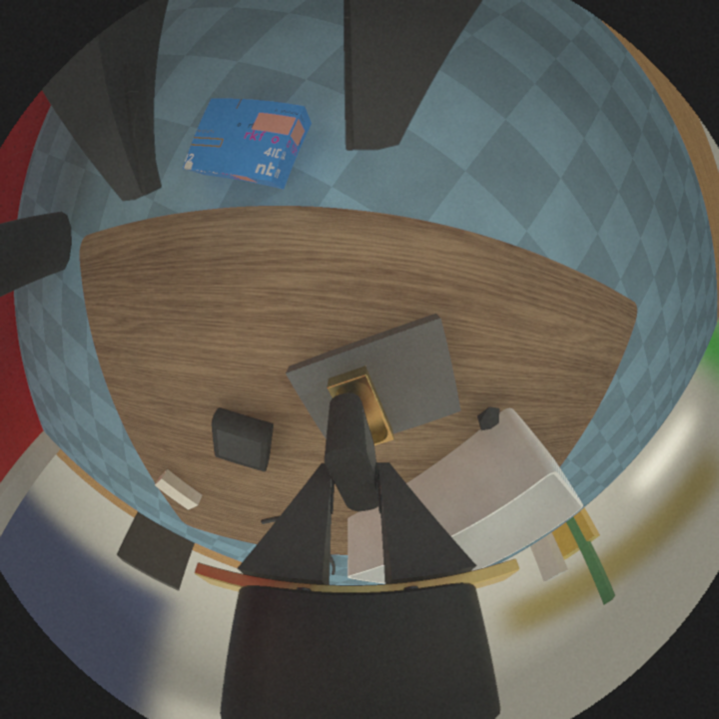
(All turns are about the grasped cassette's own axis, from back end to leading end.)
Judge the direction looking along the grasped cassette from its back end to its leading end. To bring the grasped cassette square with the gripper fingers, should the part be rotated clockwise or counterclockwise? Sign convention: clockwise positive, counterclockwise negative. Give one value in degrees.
14

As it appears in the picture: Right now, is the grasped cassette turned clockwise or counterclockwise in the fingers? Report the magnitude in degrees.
counterclockwise, 14 deg

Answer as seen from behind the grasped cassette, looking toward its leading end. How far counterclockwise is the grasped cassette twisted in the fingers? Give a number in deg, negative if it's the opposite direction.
14
